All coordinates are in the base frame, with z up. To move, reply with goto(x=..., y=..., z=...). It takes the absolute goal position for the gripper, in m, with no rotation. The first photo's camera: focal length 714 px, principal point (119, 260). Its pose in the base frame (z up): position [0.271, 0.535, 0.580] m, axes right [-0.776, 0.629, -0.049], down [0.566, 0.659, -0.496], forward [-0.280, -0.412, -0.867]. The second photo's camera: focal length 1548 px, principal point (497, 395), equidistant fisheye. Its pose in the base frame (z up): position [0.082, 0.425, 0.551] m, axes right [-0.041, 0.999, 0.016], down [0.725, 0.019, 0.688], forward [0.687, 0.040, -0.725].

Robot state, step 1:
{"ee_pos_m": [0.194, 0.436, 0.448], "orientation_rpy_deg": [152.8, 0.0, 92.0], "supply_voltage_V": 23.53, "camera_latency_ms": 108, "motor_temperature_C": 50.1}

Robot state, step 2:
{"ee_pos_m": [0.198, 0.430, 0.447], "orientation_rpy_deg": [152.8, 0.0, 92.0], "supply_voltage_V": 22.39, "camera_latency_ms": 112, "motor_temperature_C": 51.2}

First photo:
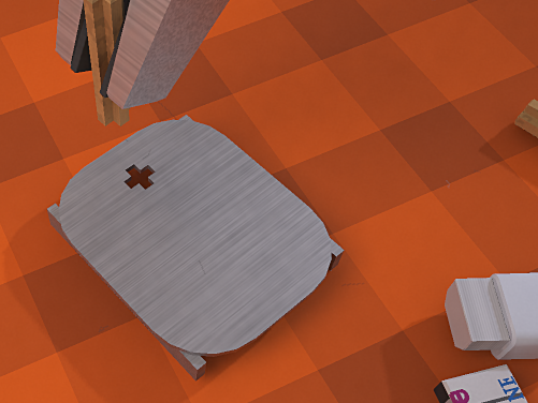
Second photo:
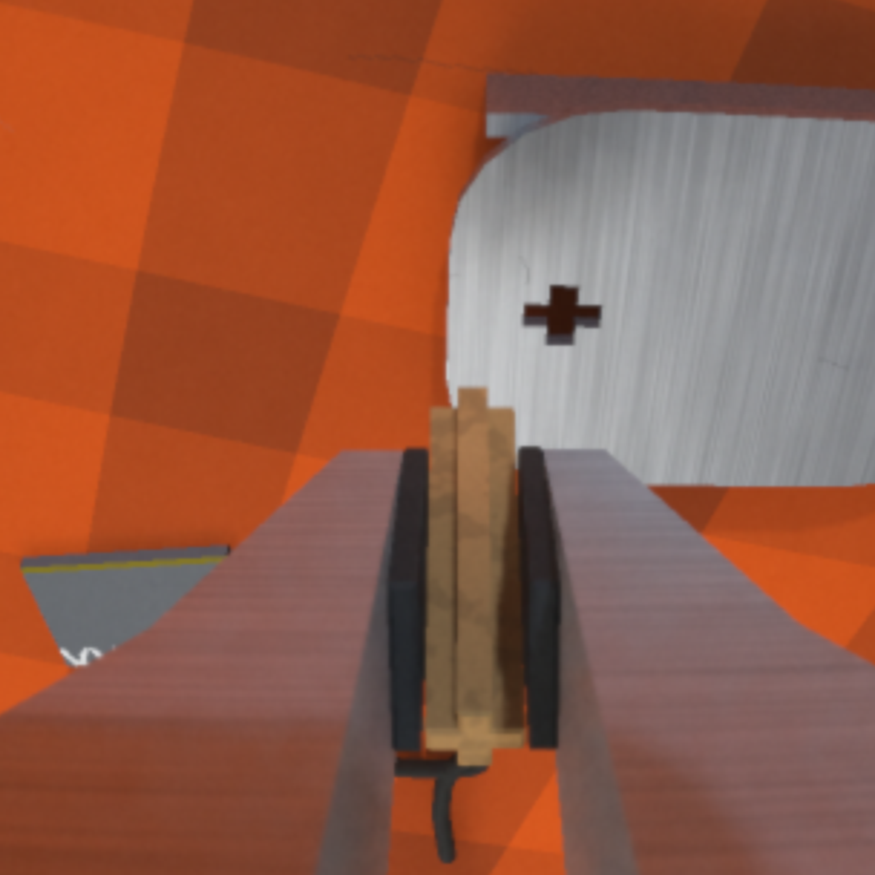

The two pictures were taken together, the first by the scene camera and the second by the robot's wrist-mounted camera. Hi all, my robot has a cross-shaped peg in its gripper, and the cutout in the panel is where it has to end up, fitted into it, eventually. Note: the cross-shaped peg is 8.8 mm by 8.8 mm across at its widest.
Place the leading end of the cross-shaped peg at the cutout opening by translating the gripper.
goto(x=0.198, y=0.440, z=0.430)
